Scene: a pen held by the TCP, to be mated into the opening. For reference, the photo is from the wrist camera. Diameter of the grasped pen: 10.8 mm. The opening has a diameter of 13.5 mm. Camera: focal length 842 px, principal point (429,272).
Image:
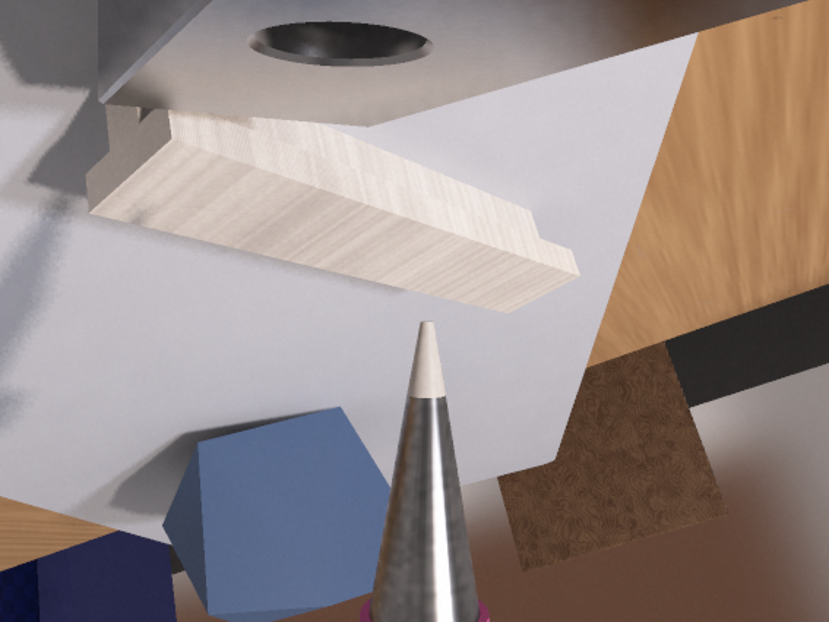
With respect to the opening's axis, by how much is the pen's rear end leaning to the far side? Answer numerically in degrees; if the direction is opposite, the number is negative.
0

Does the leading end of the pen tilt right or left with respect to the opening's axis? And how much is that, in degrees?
0°
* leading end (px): (426,321)
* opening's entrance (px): (341,46)
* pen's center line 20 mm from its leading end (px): (424,560)
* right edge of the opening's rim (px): (426,48)
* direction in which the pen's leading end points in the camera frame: [0.01, -1.00, -0.02]

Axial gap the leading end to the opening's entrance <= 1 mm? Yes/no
no
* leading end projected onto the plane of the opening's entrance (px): (428,56)
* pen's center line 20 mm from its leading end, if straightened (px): (425,560)
